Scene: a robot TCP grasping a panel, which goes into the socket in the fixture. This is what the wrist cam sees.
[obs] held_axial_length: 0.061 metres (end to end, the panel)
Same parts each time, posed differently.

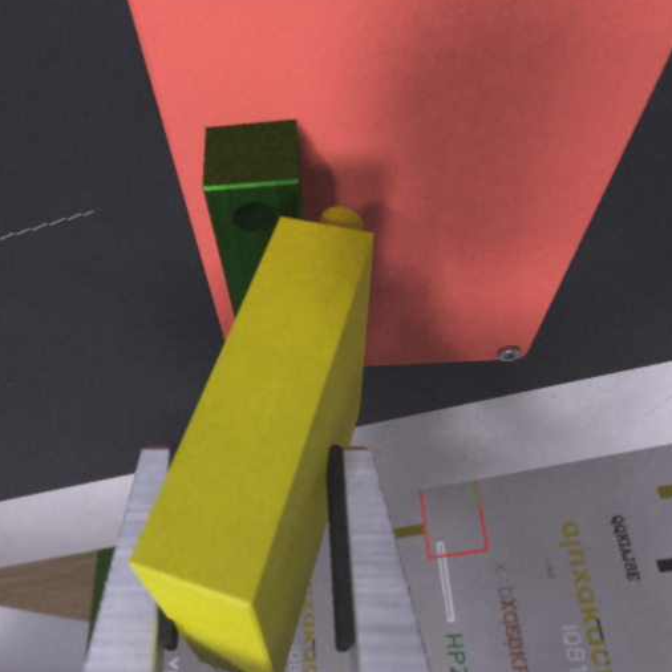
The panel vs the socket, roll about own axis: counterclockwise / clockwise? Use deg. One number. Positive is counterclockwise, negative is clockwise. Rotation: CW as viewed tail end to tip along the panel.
0

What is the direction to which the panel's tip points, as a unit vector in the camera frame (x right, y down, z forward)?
[0.34, -0.78, 0.53]

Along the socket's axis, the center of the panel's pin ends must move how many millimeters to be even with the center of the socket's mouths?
2 mm

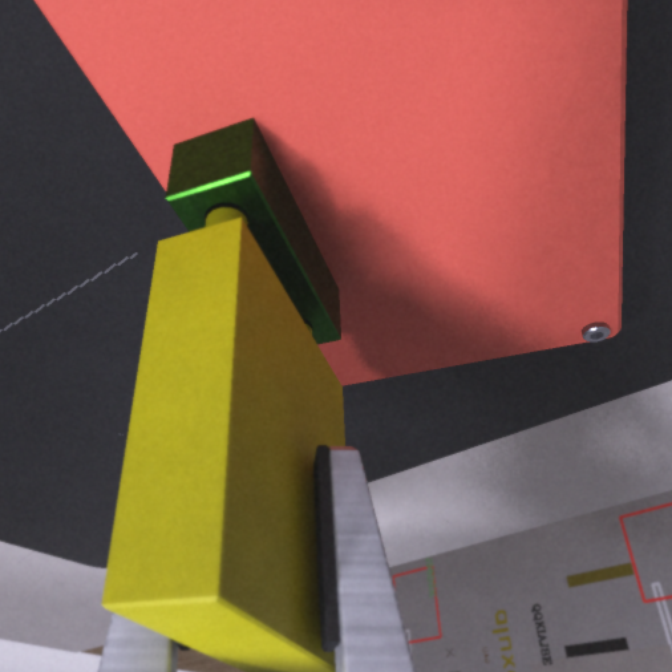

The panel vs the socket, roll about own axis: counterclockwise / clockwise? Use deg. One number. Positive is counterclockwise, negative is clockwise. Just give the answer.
0

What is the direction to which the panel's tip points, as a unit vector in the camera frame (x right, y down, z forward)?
[0.05, -0.82, 0.58]

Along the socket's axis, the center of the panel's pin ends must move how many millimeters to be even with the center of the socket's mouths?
0 mm

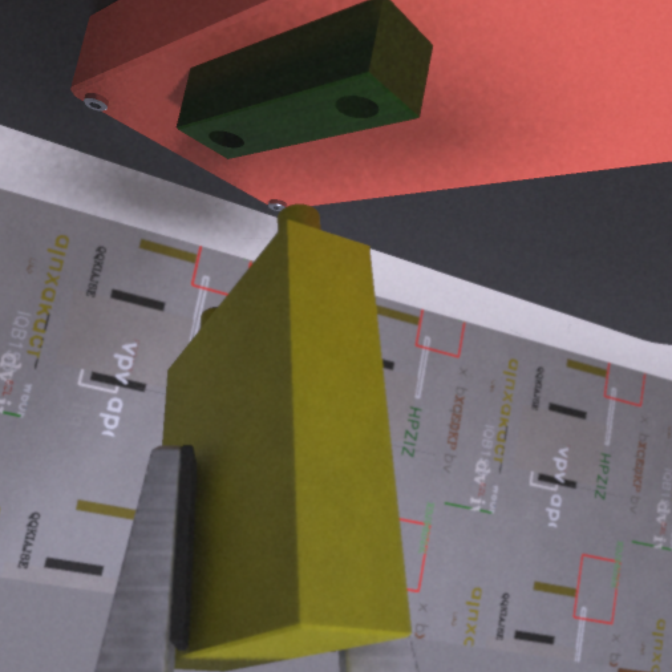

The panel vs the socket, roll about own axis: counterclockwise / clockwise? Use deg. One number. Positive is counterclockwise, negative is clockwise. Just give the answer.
22

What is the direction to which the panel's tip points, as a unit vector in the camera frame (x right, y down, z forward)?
[0.01, -0.86, 0.51]

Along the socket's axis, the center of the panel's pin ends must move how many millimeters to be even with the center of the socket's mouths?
27 mm

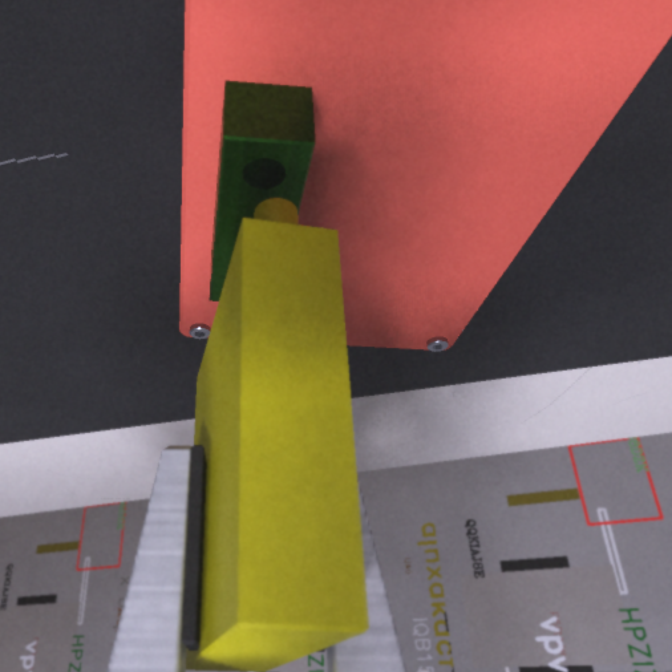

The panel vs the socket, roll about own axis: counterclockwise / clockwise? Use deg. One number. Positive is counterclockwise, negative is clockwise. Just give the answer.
-6

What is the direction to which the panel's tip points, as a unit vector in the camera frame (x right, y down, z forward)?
[0.01, -0.86, 0.51]

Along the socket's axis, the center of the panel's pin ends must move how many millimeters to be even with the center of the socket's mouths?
10 mm

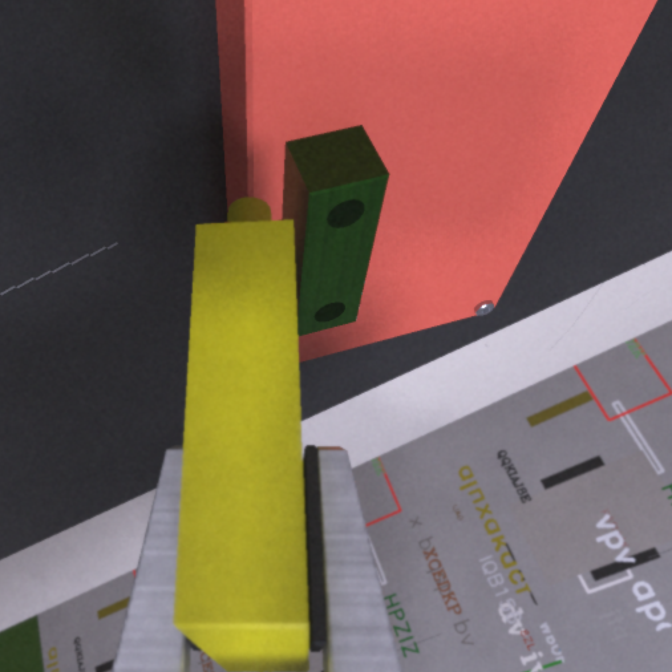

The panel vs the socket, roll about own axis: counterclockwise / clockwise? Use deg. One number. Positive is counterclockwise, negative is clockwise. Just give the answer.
4

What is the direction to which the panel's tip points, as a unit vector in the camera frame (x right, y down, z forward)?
[0.01, -0.86, 0.51]

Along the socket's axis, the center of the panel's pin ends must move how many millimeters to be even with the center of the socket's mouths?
5 mm
